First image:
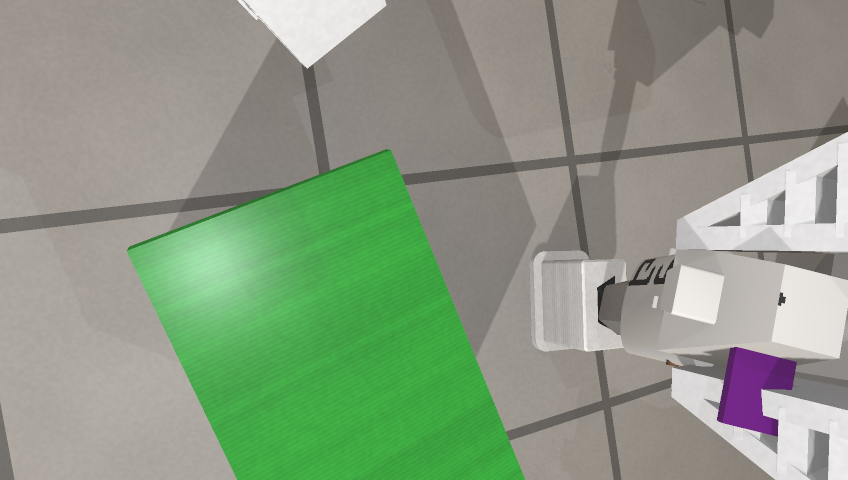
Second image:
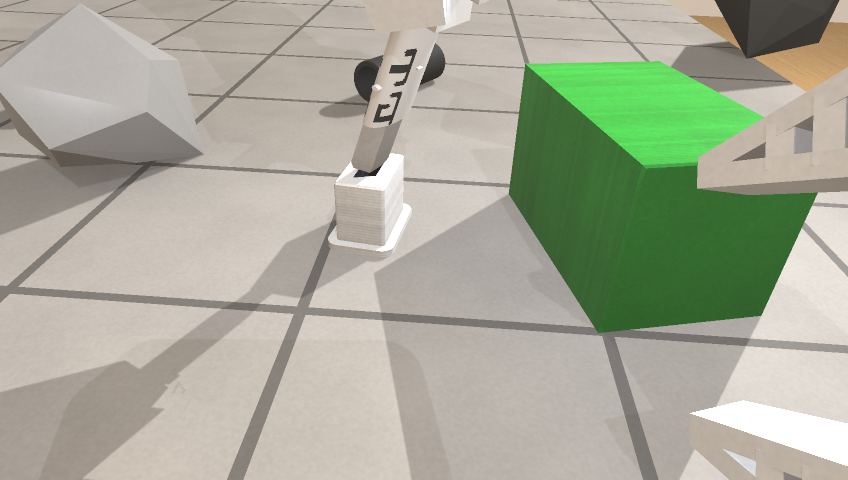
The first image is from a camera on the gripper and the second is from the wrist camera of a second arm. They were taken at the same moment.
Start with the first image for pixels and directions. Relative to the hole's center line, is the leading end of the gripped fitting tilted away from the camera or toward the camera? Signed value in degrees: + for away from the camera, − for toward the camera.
19
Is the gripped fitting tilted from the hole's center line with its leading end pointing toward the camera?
no
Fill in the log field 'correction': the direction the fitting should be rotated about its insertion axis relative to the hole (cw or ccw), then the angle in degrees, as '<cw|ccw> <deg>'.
ccw 16
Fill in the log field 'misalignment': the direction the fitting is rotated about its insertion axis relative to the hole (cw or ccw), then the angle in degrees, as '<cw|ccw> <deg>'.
cw 16
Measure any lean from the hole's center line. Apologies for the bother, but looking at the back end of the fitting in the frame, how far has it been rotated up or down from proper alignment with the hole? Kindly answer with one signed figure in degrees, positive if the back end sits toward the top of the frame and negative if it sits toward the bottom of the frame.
+2°
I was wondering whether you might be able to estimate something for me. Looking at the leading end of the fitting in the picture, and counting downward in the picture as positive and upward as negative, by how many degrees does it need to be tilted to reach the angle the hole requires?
-2°
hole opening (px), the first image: (606, 304)
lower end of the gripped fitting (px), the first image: (609, 304)
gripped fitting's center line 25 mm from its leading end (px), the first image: (675, 306)
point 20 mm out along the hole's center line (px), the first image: (691, 313)
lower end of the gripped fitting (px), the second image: (370, 164)
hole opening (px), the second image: (370, 167)
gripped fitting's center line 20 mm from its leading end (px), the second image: (398, 82)
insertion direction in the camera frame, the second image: [-0.03, 0.84, 0.54]
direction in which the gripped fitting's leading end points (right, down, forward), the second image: [-0.33, 0.71, 0.62]
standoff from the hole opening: 0.7 mm
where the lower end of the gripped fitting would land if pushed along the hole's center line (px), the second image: (370, 167)
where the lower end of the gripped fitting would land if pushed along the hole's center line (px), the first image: (606, 304)
